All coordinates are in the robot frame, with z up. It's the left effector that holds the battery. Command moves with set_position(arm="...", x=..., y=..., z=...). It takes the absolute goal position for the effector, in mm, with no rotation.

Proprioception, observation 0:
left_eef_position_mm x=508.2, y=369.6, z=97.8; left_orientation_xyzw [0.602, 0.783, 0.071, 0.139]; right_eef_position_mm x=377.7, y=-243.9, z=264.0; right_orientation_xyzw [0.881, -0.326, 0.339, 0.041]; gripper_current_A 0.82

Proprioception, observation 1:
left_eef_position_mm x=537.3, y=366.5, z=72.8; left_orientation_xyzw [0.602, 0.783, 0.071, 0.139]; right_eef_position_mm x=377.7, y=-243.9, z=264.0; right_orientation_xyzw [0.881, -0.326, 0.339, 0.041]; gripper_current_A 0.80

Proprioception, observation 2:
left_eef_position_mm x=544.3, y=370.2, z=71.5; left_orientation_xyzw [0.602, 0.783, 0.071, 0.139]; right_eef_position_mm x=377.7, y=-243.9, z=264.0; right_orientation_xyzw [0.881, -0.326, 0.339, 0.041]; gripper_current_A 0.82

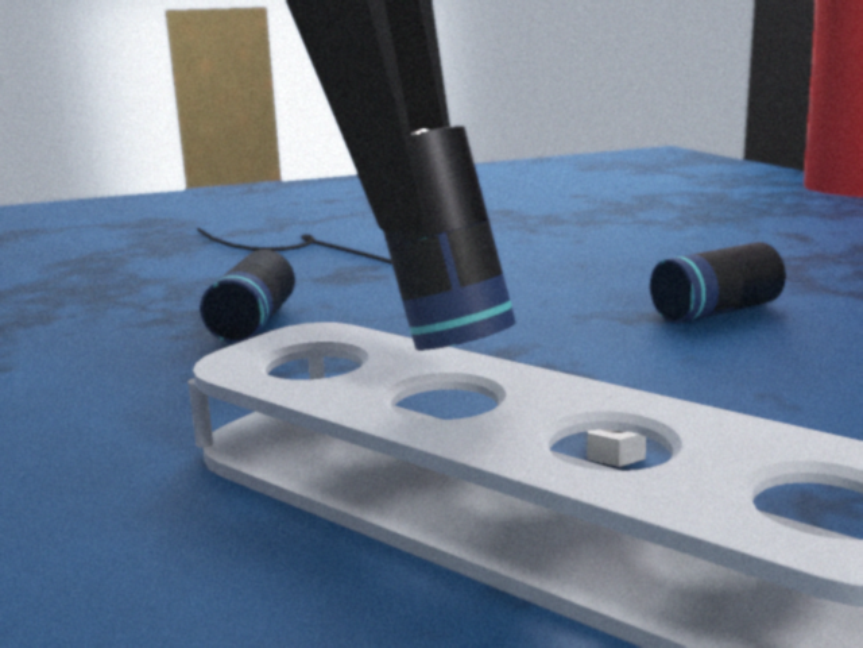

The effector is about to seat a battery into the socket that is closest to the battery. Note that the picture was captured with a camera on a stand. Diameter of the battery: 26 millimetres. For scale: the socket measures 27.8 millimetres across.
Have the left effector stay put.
set_position(arm="left", x=544.3, y=370.2, z=71.5)

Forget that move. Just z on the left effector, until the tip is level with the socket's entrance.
set_position(arm="left", x=544.3, y=370.2, z=55.4)
